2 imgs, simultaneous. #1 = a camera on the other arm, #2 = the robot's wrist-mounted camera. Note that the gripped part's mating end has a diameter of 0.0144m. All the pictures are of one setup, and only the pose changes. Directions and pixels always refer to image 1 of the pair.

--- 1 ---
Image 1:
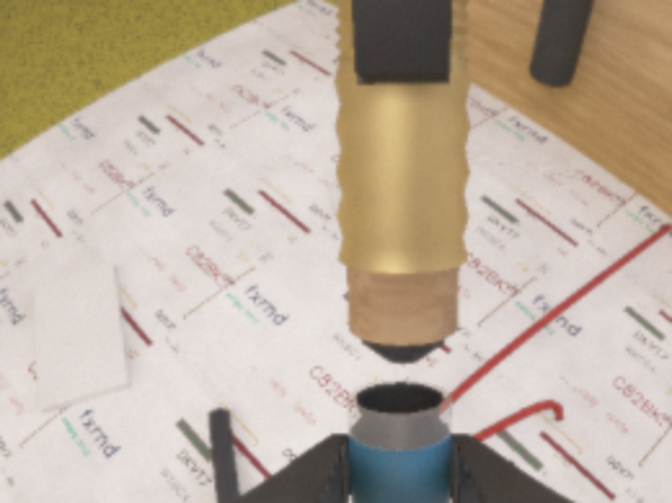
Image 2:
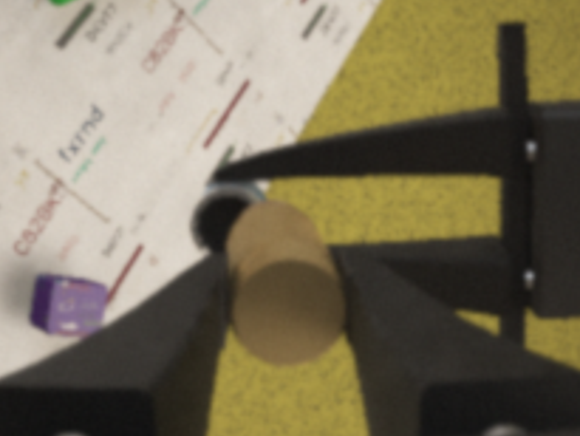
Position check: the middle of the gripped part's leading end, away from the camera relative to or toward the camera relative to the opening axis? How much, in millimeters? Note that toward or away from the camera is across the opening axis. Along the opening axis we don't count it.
11.4 mm toward
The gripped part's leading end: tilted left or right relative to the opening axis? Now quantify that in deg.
0°
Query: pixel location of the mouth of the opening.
(399, 397)
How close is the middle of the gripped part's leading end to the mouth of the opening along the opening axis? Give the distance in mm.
11.6 mm

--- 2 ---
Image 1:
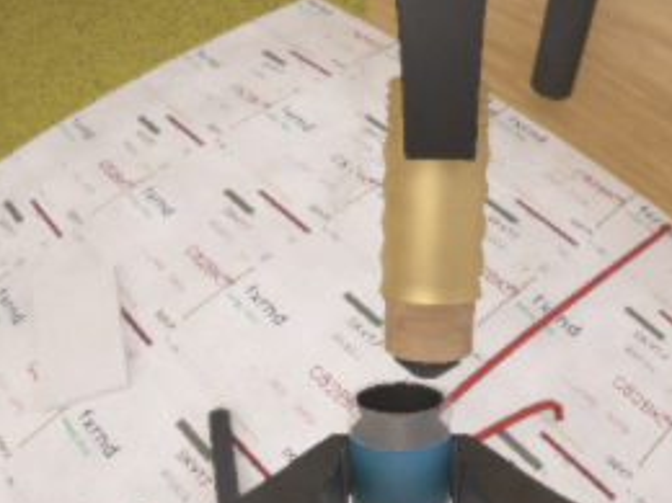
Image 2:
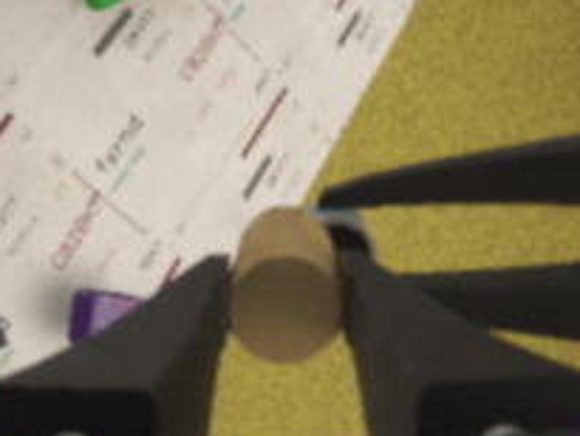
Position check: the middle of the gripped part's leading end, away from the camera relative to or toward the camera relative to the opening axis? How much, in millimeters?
12.8 mm away
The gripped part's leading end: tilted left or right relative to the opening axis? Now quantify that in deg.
2° left
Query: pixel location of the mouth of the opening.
(399, 397)
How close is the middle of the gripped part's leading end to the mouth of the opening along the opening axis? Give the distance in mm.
0.3 mm

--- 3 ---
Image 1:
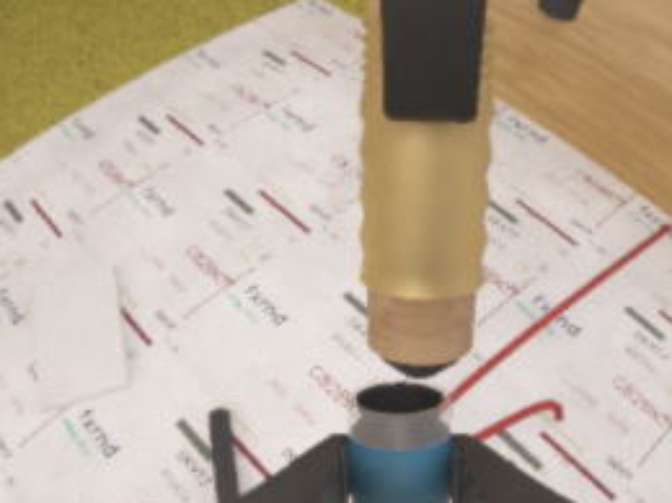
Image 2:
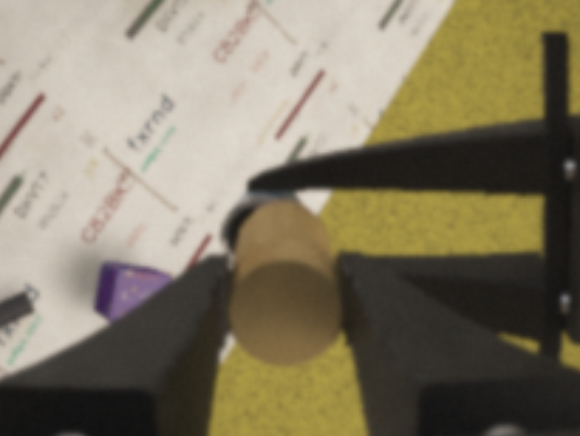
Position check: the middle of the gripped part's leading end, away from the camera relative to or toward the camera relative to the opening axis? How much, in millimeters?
8.0 mm toward
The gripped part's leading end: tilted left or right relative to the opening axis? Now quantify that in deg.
1° left
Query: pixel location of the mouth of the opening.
(399, 397)
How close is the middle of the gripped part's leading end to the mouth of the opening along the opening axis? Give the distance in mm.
8.0 mm

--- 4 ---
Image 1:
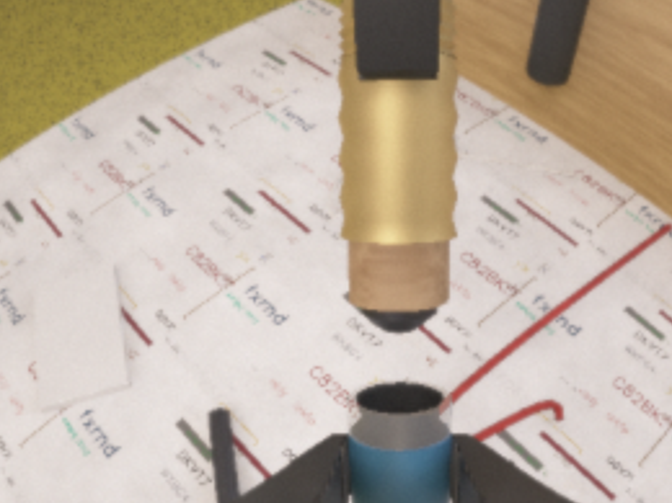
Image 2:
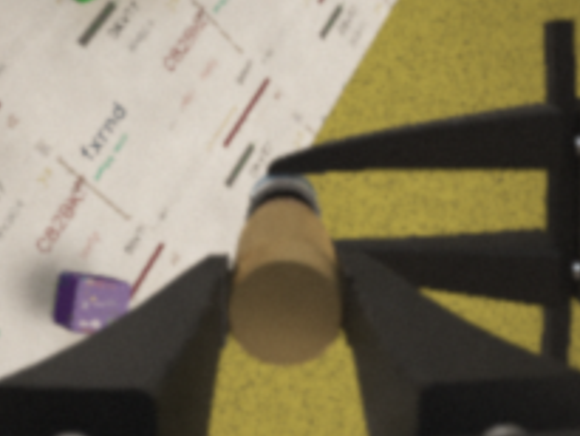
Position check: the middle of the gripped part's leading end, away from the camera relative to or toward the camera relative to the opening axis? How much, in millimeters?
0.0 mm
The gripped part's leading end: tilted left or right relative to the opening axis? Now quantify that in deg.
0°
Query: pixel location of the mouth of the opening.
(399, 397)
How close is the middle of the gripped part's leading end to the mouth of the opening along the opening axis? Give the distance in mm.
13.6 mm

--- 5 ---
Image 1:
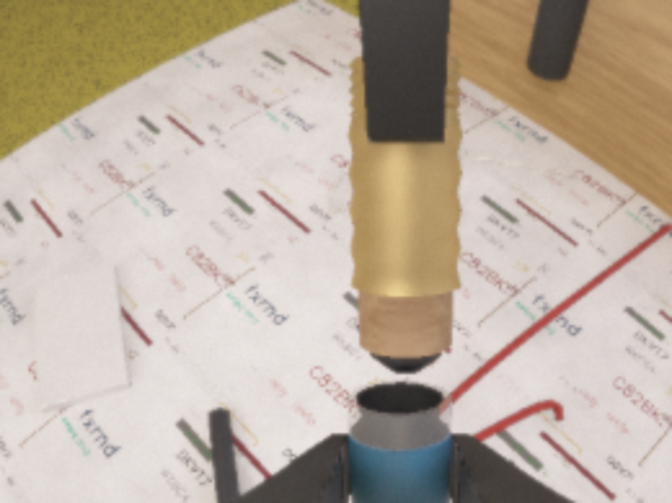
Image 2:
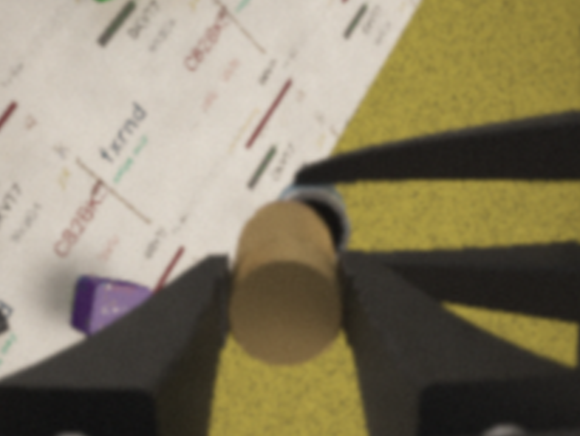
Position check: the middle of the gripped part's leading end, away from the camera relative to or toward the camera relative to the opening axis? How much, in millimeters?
6.6 mm away
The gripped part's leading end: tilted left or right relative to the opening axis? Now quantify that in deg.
0°
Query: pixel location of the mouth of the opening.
(399, 397)
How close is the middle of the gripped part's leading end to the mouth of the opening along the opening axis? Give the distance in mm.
3.5 mm

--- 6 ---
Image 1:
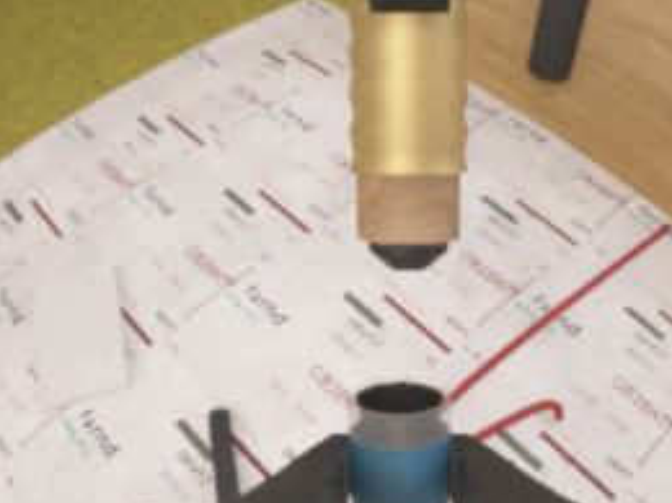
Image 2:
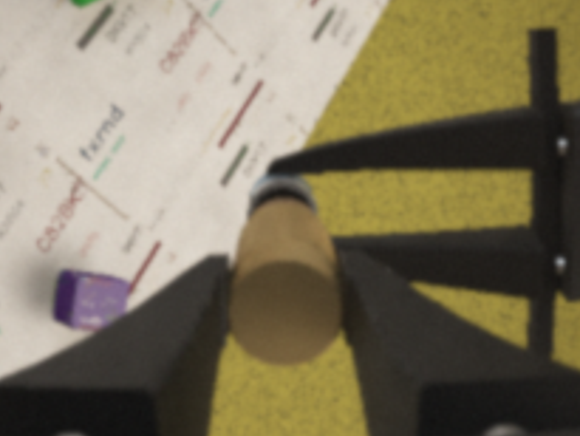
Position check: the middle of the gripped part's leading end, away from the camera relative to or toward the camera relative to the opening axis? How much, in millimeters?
0.0 mm
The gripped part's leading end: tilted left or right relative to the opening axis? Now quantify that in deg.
0°
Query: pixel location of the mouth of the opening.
(399, 397)
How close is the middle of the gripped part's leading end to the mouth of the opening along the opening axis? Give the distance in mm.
25.1 mm
